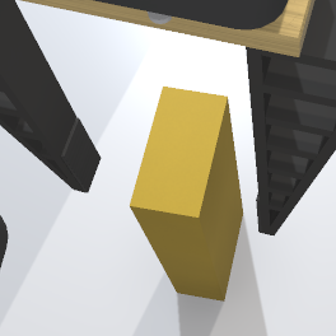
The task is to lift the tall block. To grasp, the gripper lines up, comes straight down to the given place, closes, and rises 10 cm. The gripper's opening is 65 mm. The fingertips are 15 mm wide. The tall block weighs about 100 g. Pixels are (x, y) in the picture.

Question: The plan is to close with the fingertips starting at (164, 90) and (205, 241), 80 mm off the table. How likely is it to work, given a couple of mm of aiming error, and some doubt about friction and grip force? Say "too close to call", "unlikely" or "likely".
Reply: too close to call
